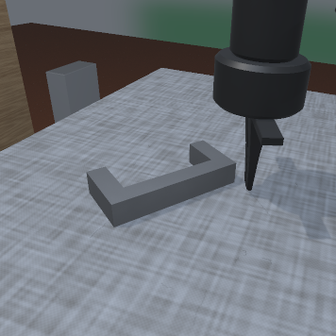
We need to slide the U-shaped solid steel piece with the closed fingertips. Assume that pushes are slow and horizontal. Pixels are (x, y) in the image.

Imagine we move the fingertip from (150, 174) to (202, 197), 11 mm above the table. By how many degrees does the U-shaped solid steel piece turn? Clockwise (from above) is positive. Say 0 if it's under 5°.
-32
